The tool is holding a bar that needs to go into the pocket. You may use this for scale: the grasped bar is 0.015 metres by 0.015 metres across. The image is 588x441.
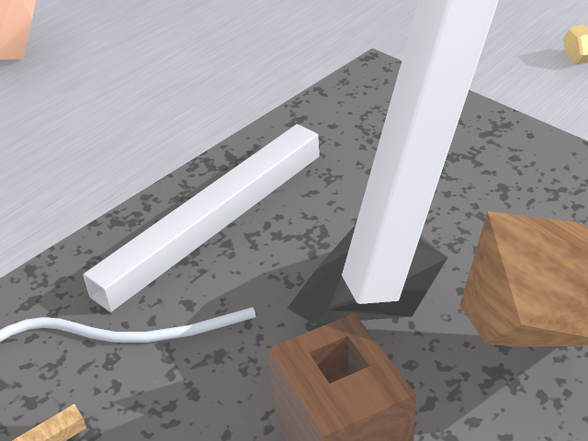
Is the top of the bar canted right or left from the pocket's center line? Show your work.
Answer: Bottom at (370, 287)
50 mm back along its center line: (410, 156)
If it were straight, that would be at (369, 164)
The difference has a component of 41.4 px right
At about 3.47 px/mm, that's 41.4 / 3.47 = 11.9 mm
Its top leans asin(11.9 / 50) = 14° that way, so its bottom points left
Answer: Right
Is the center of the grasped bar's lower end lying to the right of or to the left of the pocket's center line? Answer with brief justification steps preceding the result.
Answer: Bottom at (370, 287), pocket at (338, 359)
Gap along the axis ≈ 29.6 mm
Pushed straight in, it lands at (370, 347)
Its miss has a component of 31.8 px right
Scale that way ≈ 2.93 px/mm
Offset = 31.8 / 2.93 = 10.9 mm
Answer: Right
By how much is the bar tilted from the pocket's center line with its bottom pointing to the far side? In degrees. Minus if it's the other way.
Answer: -7
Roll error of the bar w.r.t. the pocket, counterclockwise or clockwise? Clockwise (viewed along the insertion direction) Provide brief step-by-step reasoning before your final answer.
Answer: Across its bottom, its midline runs from (349, 288) to (390, 285)
Matched to the pocket, that would run from (350, 290) to (389, 283)
So it's rolled about 8° clockwise
Answer: Clockwise
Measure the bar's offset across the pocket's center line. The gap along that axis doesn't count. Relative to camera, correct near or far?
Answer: Near
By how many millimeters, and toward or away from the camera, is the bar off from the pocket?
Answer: 5.0 mm away from the camera.
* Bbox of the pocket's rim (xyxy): [308, 336, 369, 383]
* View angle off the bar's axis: 53°
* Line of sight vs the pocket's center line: 40°
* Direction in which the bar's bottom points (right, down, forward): [-0.19, 0.81, 0.56]
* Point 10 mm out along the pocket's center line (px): (338, 339)
